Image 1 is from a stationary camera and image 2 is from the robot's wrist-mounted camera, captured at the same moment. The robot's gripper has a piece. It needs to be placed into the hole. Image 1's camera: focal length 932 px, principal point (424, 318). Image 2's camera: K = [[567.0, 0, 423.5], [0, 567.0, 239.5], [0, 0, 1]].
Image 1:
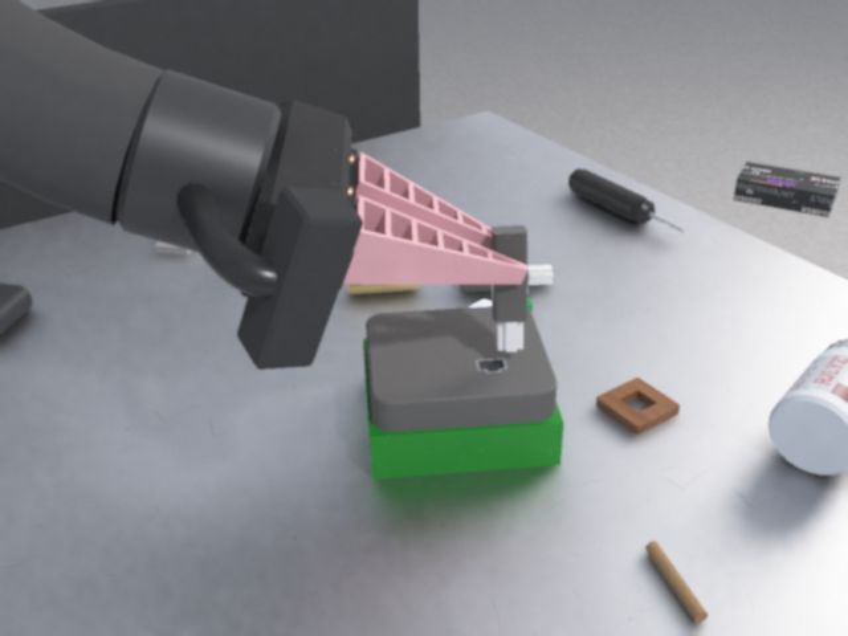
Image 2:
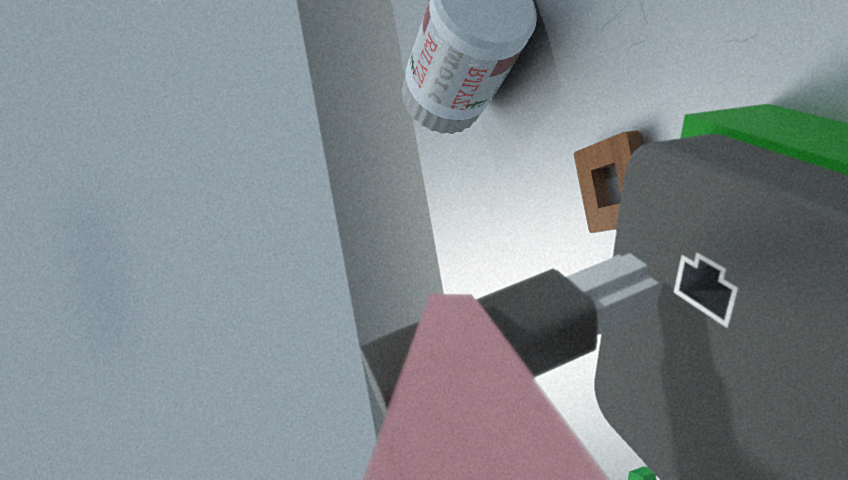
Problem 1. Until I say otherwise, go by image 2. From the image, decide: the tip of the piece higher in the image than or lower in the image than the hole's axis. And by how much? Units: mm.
4.8 mm higher
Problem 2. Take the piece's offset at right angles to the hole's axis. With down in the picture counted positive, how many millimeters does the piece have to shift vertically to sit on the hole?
4.8 mm
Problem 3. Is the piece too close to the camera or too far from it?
Too far
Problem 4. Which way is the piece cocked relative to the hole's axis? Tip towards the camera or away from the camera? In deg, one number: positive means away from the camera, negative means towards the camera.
-6
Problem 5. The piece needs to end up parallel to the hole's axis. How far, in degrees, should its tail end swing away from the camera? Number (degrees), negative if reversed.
-6
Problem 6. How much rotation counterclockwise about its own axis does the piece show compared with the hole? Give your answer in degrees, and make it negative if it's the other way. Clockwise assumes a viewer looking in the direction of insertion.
-3
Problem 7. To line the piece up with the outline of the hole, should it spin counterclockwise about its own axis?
yes
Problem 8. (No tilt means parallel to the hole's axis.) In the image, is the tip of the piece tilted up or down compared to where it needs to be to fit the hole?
up
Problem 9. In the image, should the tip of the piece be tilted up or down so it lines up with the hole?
down
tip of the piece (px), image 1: (509, 347)
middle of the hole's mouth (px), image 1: (491, 364)
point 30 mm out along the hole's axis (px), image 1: (493, 309)
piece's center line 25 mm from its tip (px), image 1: (509, 296)
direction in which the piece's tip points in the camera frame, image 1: [0.04, 0.93, 0.37]
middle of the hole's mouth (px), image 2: (704, 290)
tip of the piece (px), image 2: (638, 280)
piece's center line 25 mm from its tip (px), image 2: (530, 326)
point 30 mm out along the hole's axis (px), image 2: (571, 323)
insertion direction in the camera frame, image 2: [0.94, -0.17, 0.31]
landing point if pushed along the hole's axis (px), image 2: (672, 272)
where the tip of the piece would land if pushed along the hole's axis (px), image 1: (509, 362)
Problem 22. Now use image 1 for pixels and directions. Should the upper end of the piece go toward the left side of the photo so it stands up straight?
No
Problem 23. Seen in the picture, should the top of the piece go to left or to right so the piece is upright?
right
